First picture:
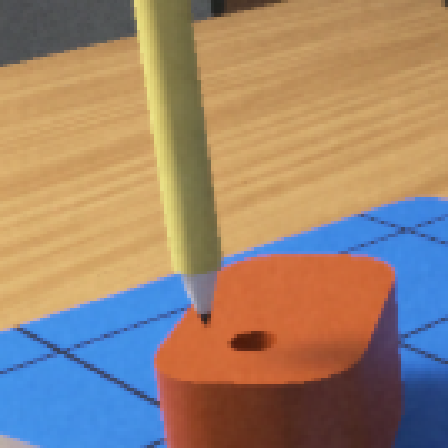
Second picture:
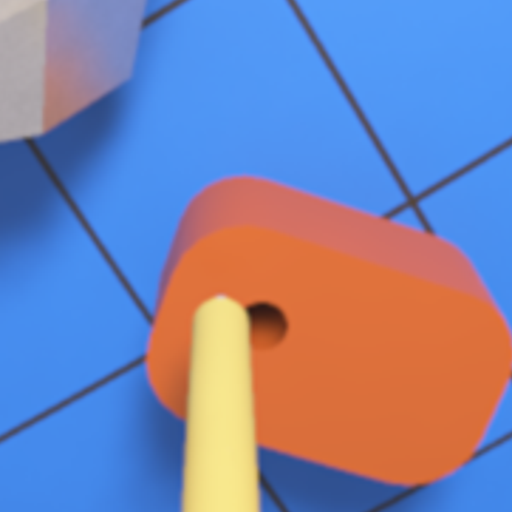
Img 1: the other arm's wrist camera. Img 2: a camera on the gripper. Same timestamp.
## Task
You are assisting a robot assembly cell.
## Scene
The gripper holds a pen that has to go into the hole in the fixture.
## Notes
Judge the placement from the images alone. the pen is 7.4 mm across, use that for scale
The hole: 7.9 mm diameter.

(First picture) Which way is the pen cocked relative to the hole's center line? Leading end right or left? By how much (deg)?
0.0 degrees
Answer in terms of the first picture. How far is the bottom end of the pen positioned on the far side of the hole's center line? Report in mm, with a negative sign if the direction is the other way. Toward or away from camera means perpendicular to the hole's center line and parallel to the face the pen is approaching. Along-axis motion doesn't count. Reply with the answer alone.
-6.2
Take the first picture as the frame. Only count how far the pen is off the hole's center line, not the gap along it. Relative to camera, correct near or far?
Far
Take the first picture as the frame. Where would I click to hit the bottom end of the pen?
(206, 325)
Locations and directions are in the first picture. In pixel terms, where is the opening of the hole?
(253, 341)
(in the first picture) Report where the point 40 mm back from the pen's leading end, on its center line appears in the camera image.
(171, 69)
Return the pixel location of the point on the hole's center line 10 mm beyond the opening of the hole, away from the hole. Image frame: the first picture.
(246, 285)
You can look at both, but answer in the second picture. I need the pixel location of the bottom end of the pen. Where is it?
(220, 297)
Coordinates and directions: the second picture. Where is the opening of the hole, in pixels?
(261, 326)
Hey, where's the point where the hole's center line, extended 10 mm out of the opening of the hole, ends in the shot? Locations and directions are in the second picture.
(263, 353)
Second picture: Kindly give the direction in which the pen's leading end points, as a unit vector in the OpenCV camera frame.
[0.00, -0.24, 0.97]
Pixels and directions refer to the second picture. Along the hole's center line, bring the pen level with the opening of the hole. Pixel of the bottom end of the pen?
(220, 281)
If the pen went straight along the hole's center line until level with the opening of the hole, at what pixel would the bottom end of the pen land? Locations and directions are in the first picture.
(211, 362)
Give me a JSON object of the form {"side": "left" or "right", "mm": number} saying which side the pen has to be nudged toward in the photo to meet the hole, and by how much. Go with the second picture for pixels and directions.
{"side": "right", "mm": 5.8}
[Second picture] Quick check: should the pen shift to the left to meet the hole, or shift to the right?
It should shift to the right.
